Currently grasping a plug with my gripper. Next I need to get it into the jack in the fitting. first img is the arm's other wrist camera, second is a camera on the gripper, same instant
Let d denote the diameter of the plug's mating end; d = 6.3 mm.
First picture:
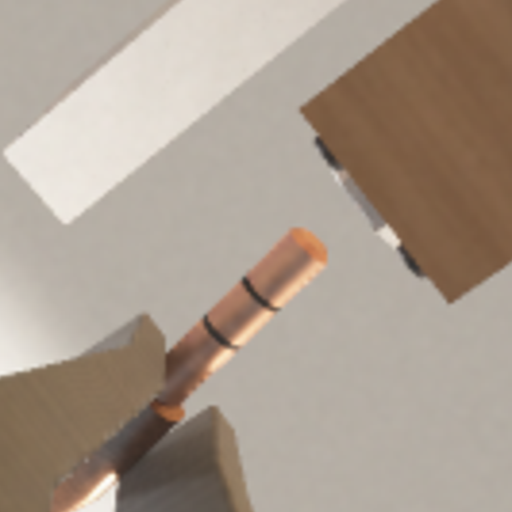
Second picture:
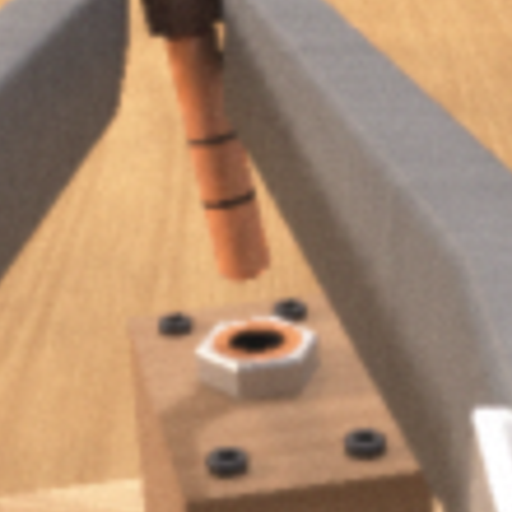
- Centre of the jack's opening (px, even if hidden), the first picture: (361, 204)
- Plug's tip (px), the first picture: (314, 240)
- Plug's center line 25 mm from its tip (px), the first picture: (182, 370)
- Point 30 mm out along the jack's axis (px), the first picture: (170, 345)
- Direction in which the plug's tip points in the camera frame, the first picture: [0.62, -0.65, -0.43]
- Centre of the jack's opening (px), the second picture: (257, 340)
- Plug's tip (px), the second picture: (247, 274)
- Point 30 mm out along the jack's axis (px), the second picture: (239, 91)
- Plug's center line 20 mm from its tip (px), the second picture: (208, 109)
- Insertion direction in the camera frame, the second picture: [0.09, 0.98, 0.18]
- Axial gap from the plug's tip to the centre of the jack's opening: 7 mm
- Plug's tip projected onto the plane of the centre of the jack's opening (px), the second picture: (251, 334)
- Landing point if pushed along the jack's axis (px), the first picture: (363, 204)
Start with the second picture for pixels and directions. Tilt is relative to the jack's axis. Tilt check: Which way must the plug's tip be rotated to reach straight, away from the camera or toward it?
The tip must be rotated 4° away from the camera.
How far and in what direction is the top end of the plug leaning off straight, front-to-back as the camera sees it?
4° away from the camera
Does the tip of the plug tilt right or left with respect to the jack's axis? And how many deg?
9° right
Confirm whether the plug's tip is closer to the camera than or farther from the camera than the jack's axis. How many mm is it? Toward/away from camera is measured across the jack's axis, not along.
2 mm farther
